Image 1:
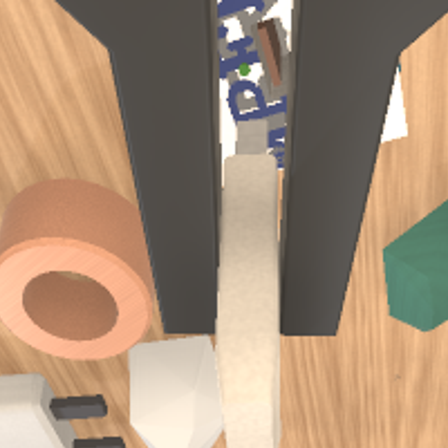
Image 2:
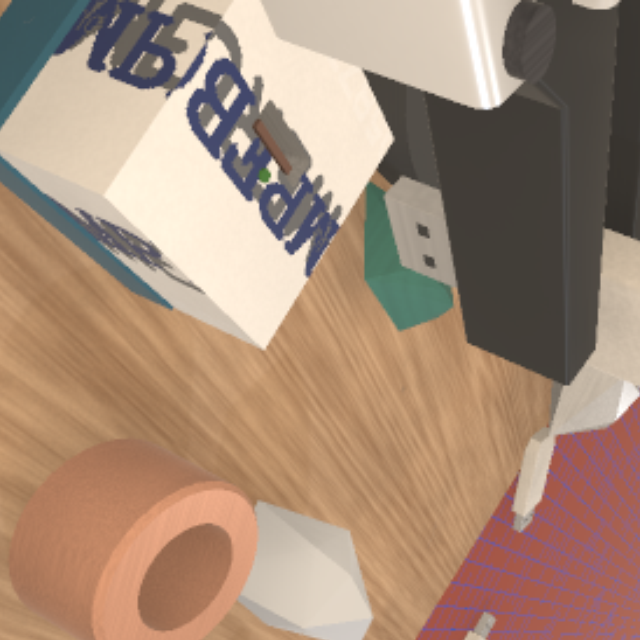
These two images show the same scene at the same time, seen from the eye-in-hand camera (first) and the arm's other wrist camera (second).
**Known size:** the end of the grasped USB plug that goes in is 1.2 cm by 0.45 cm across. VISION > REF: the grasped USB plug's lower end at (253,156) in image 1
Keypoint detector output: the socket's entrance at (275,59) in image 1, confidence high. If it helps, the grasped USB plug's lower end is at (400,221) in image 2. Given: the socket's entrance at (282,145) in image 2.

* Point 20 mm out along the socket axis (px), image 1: (275,135)
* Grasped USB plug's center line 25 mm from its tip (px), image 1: (251,273)
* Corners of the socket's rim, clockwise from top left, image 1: (249,25), (279,15), (299,91), (271,99)
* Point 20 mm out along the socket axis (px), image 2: (396,190)
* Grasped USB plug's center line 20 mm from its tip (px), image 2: (525,272)
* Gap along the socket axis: 23 mm
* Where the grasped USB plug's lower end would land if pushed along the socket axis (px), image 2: (271,169)
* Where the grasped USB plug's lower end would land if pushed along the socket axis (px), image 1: (254,70)
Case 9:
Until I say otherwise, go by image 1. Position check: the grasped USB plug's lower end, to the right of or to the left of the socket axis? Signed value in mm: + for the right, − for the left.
-3
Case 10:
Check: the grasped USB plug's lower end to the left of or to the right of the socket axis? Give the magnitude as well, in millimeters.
Left, 3 mm
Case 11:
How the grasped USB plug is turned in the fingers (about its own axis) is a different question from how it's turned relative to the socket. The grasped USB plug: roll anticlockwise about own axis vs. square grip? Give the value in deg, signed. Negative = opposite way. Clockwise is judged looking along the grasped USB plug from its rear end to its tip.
3.3
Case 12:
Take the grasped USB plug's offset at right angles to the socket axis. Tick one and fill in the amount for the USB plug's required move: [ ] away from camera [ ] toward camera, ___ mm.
Toward camera, 2 mm
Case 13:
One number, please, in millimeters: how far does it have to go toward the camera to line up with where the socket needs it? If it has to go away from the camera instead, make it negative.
+2 mm
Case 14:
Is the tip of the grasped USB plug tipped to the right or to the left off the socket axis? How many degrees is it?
0.0°
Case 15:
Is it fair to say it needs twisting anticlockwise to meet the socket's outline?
Yes
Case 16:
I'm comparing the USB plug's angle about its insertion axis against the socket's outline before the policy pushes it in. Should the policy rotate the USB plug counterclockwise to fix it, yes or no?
Yes.
